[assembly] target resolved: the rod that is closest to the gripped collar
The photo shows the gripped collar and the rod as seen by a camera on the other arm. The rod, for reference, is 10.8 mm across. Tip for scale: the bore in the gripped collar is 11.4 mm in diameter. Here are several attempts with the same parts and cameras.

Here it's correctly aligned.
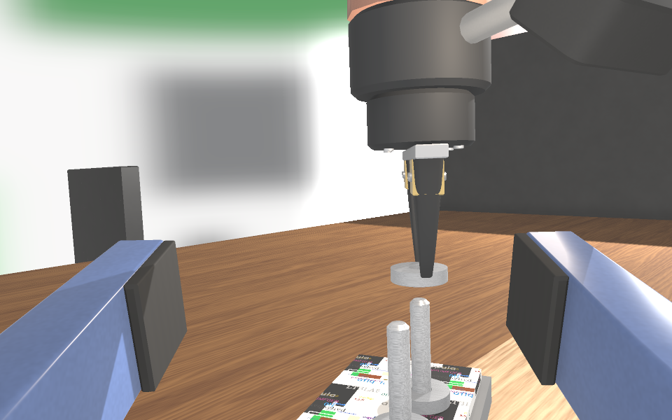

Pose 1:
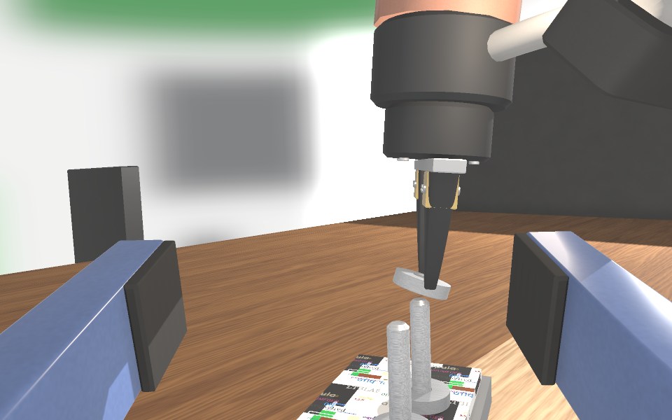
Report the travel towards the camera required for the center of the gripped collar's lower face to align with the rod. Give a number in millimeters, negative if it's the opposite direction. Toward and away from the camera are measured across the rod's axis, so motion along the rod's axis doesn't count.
-0.1

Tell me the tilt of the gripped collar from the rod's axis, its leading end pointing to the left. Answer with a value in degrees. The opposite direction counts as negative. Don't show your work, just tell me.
+18.8

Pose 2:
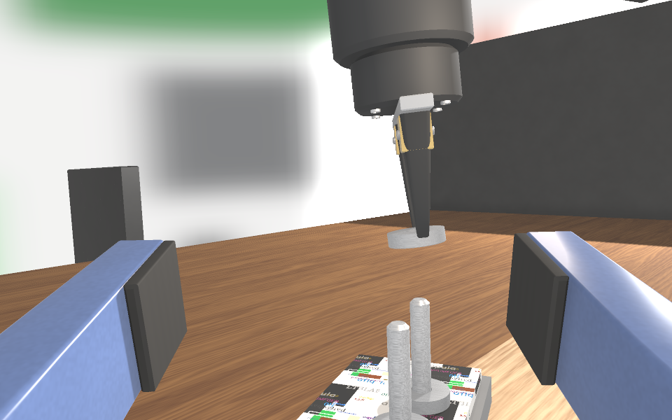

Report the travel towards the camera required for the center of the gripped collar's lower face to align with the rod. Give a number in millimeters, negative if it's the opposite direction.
-1.6

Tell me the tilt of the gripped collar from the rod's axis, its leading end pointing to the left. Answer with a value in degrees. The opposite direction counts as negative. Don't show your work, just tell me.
-6.3

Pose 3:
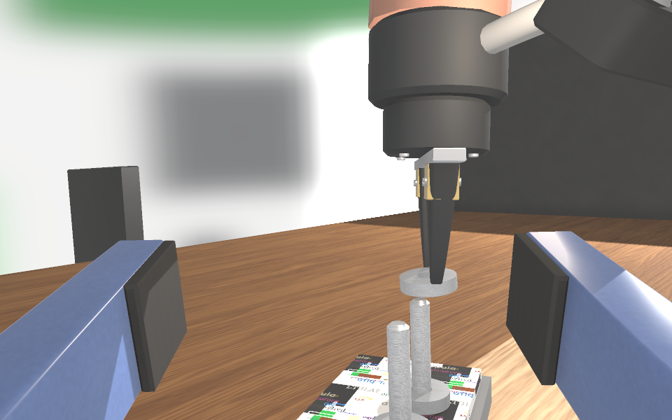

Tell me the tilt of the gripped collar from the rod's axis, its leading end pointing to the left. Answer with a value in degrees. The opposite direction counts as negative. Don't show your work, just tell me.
-3.2

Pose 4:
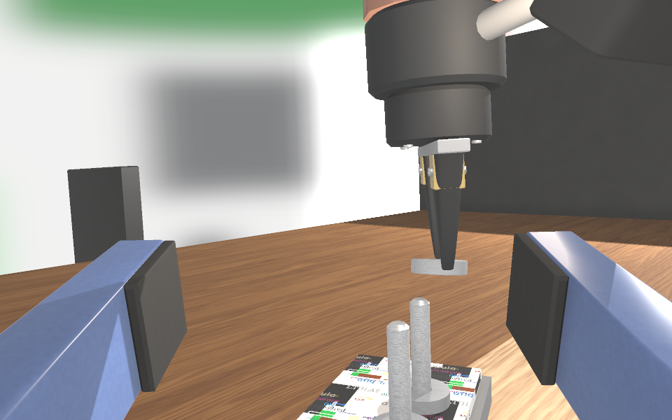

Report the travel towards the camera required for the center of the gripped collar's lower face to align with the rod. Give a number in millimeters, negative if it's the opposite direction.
+7.9

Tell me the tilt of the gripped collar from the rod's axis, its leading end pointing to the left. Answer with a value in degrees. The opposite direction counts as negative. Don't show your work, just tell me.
+2.2

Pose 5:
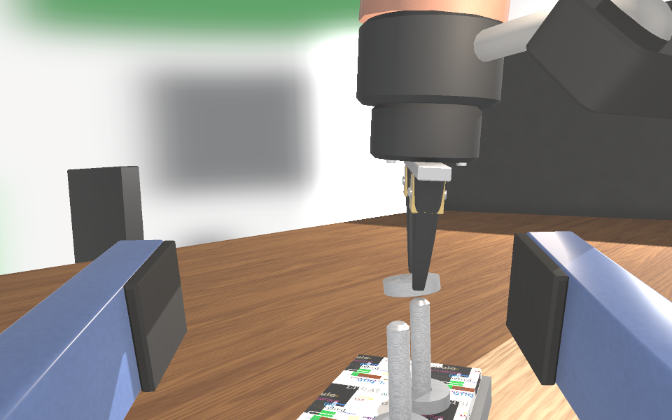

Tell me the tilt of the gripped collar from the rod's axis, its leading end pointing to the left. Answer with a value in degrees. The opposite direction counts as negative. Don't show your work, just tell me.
-4.9

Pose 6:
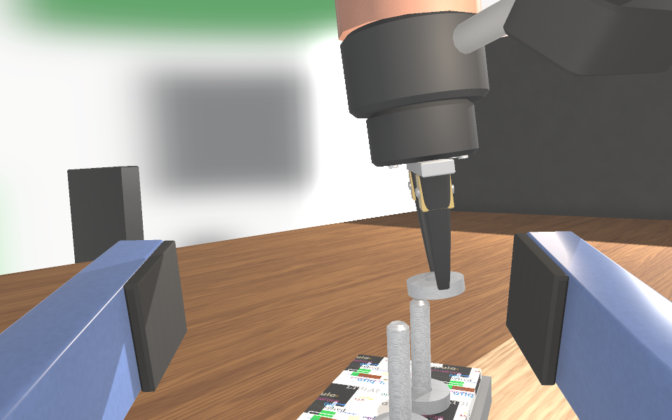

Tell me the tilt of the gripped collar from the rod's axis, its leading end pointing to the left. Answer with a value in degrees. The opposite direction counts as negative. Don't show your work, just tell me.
-5.7
